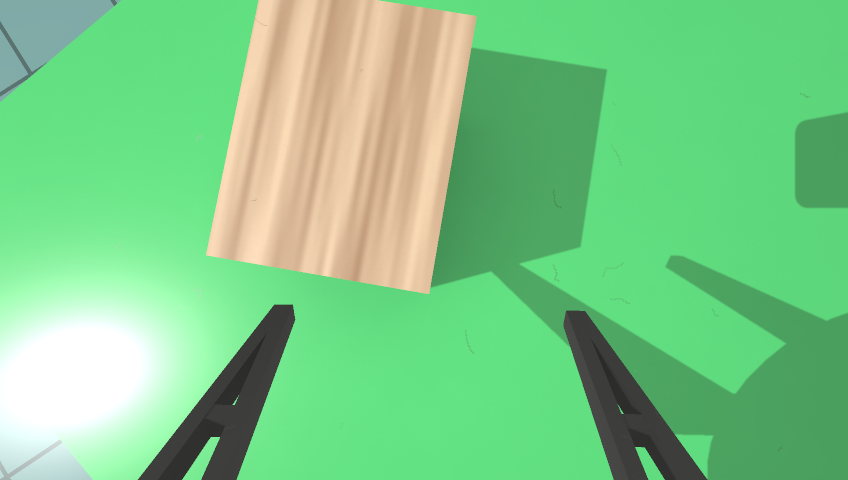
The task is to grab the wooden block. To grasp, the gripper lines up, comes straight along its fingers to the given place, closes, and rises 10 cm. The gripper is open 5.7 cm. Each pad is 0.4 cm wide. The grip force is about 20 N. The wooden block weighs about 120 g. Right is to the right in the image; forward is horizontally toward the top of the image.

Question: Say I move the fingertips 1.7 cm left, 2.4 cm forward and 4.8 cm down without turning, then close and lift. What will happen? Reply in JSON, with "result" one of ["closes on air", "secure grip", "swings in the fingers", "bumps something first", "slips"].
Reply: {"result": "bumps something first"}
